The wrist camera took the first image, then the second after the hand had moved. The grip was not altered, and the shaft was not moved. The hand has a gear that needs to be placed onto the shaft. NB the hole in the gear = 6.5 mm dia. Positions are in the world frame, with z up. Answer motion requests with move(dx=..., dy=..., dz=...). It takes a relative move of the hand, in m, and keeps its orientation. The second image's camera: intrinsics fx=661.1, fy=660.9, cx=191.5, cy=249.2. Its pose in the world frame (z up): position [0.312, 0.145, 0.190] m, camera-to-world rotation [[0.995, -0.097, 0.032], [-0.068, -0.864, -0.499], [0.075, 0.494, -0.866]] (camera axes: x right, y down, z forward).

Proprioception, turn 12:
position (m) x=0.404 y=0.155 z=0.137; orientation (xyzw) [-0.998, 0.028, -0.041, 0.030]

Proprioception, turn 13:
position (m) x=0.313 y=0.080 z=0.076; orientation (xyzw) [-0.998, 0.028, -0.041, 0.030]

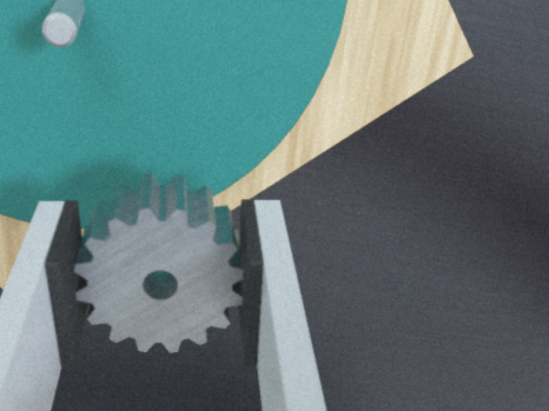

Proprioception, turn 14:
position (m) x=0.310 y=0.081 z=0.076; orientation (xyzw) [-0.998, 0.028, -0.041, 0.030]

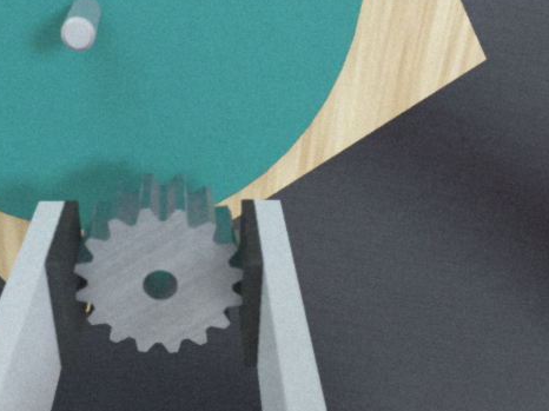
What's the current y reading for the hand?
0.081 m
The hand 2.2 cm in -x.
move(dx=-0.022, dy=0.000, dz=0.000)
